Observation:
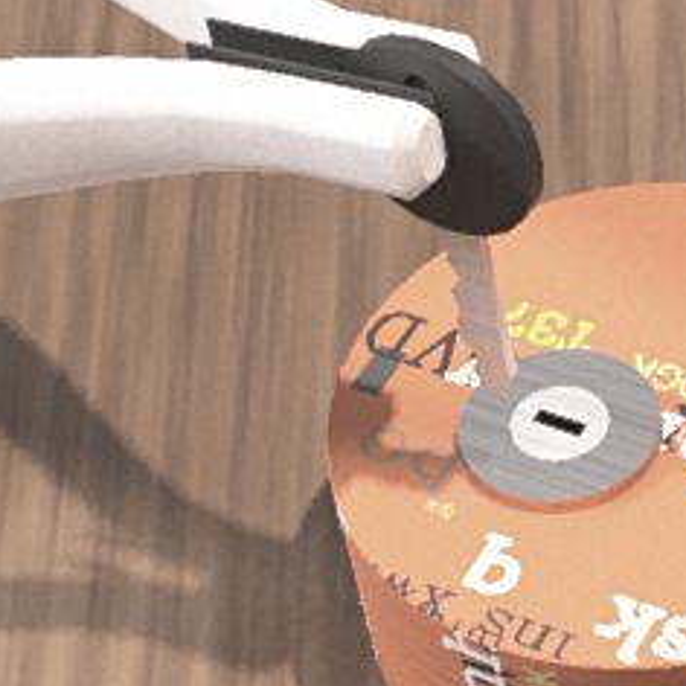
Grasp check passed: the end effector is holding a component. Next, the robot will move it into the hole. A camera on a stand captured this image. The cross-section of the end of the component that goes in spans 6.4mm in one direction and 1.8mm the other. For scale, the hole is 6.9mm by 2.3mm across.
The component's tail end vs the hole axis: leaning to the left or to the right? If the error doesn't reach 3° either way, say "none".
none
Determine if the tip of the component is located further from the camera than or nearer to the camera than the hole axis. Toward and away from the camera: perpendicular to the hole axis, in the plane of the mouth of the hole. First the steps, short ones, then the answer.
Tip at [496, 387], hole at [559, 423]
Gap along the axis ≈ 12.0 mm
Pushed straight in, it lands at [508, 451]
Its miss has a component of 19.3 px nearer to the camera
Scale that way ≈ 5.91 px/mm
Offset = 19.3 / 5.91 = 3.3 mm
Answer: nearer
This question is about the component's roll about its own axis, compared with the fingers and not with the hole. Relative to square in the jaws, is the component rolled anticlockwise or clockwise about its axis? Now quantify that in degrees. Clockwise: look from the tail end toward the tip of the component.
5° clockwise
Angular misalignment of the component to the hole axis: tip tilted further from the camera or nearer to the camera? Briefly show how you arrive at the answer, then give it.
Tip at [496, 387]
50 mm back along its center line: [420, 59]
If it were straight, that would be at [435, 84]
The difference has a component of 28.8 px further from the camera
At about 6.09 px/mm, that's 28.8 / 6.09 = 4.7 mm
Its tail end leans asin(4.7 / 50) = 5° that way, so its tip points nearer to the camera
Answer: nearer
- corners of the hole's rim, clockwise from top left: [540, 408], [588, 424], [579, 437], [531, 421]
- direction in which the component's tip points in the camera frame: [0.05, 0.67, 0.74]
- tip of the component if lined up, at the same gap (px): [547, 358]
